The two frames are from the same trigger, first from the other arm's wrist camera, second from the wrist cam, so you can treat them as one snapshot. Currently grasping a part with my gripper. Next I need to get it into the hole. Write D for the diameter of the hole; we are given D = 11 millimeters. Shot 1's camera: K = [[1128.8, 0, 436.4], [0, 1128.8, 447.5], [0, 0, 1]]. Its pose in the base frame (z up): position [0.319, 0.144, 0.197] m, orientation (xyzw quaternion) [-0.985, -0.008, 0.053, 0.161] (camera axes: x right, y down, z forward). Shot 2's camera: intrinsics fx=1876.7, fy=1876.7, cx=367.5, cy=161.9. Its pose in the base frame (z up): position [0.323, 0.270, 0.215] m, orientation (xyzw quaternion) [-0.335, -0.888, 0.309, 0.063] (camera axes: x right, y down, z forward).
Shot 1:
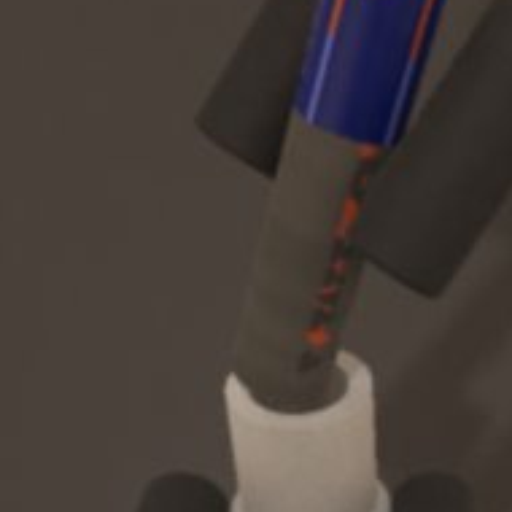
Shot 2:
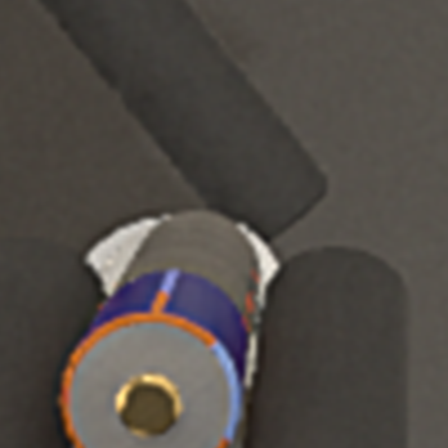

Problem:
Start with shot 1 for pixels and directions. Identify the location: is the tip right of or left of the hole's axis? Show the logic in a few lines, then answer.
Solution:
Tip at (279, 377), hole at (299, 384)
Gap along the axis ≈ 2.3 mm
Pushed straight in, it lands at (281, 395)
Its miss has a component of 18.7 px left
Scale that way ≈ 9.34 px/mm
Offset = 18.7 / 9.34 = 2.0 mm
=> left
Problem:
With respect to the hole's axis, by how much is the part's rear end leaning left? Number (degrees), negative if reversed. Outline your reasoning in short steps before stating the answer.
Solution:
Tip at (279, 377)
30 mm back along its center line: (353, 108)
If it were straight, that would be at (250, 101)
The difference has a component of 102.3 px right
At about 11.09 px/mm, that's 102.3 / 11.09 = 9.2 mm
Its rear end leans asin(9.2 / 30) = 18° that way, so its tip points left
=> -18
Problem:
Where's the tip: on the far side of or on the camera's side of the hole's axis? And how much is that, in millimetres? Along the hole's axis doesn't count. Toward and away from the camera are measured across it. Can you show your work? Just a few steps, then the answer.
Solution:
Tip at (279, 377), hole at (299, 384)
Gap along the axis ≈ 2.3 mm
Pushed straight in, it lands at (281, 395)
Its miss has a component of 9.2 px towards the camera
Scale that way ≈ 5.35 px/mm
Offset = 9.2 / 5.35 = 1.7 mm
=> camera's side, 1.7 mm
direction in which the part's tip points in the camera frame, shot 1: [-0.30, 0.79, 0.54]
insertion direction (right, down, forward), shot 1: [0.00, 0.78, 0.62]
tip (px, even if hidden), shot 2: (197, 273)
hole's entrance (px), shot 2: (193, 307)
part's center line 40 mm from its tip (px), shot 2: (156, 386)
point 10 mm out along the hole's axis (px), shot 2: (209, 299)
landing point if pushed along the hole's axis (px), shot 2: (193, 275)
